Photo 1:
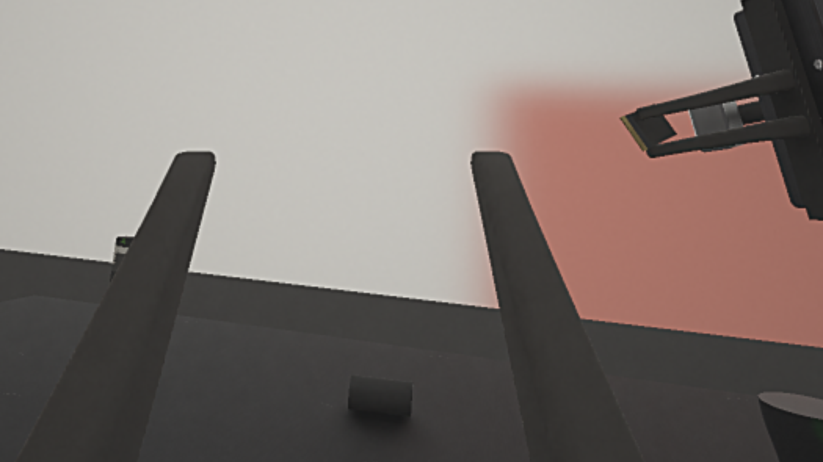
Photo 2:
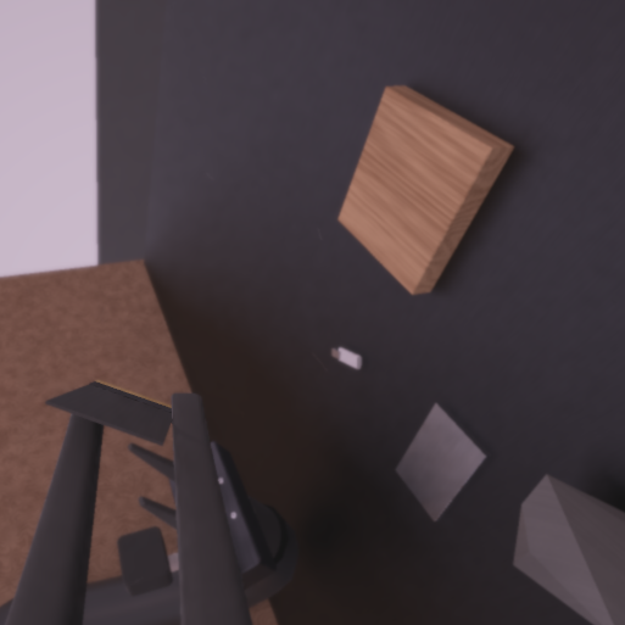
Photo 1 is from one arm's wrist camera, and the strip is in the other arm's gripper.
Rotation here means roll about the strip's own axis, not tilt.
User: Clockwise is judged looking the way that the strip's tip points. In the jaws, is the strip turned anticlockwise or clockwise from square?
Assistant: Clockwise
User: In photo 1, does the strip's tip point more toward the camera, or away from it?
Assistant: Toward
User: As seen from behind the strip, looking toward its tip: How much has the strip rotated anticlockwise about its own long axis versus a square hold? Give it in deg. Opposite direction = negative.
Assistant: -18.6
